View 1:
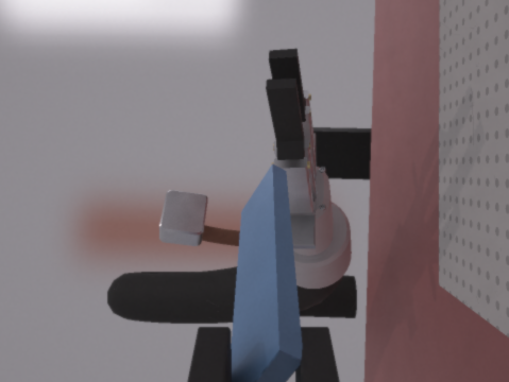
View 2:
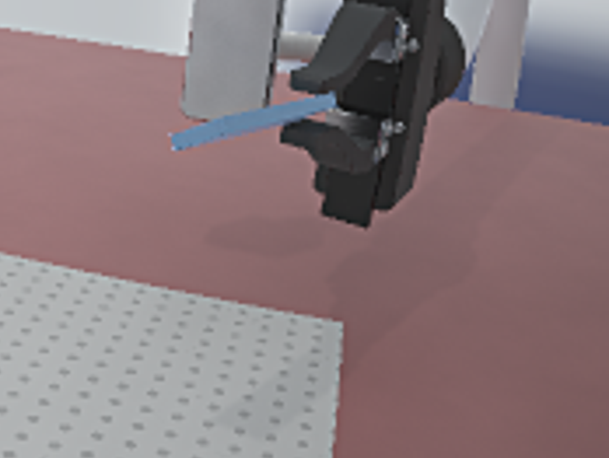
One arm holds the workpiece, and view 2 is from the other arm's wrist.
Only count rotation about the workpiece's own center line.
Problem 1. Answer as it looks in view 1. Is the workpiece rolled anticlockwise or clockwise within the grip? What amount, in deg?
30° clockwise

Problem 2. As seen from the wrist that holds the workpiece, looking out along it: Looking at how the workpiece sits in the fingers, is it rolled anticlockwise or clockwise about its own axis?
clockwise

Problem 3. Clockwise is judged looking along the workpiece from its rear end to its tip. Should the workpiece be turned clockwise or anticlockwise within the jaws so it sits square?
anticlockwise

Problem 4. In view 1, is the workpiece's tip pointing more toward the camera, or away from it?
away
